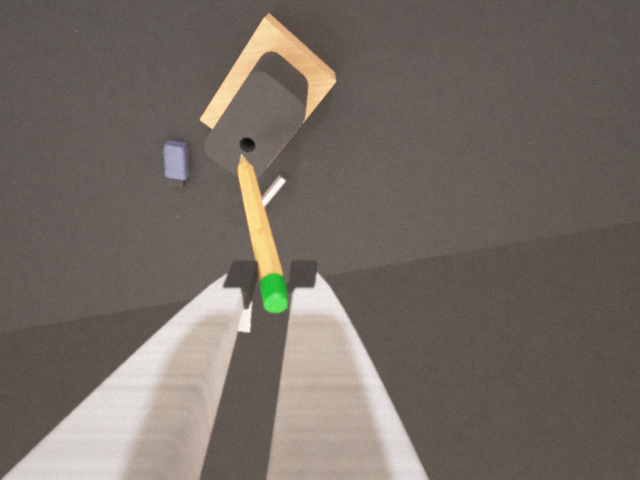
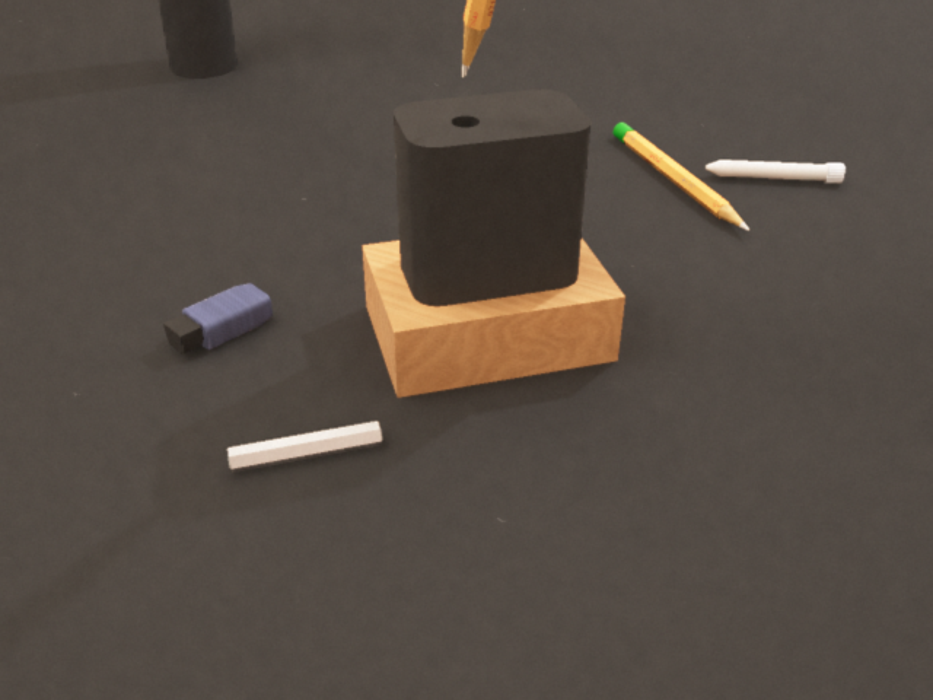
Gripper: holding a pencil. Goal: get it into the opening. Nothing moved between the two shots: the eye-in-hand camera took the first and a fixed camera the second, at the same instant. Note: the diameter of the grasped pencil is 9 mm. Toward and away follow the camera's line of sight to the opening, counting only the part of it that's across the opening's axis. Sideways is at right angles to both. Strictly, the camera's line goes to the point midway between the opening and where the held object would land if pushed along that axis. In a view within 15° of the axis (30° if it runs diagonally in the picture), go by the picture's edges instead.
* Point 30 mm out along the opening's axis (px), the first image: (239, 165)

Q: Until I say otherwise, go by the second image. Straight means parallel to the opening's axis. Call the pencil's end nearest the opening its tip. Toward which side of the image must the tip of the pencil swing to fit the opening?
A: Right

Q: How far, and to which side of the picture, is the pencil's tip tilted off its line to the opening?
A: 12° to the left
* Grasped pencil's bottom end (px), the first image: (241, 155)

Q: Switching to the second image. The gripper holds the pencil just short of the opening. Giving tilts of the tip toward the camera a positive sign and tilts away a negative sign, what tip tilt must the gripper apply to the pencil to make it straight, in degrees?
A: +9°

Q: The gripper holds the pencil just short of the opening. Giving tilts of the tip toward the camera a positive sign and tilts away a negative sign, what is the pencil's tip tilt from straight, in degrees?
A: -9°
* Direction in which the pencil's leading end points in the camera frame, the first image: [-0.26, -0.58, 0.77]
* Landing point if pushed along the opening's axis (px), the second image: (463, 121)
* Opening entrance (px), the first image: (247, 145)
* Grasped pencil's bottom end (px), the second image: (463, 76)
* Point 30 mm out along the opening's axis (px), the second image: (465, 36)
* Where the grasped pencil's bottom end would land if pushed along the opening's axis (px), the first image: (246, 145)
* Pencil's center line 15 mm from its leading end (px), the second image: (472, 36)
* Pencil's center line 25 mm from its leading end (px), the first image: (246, 173)
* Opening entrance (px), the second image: (465, 121)
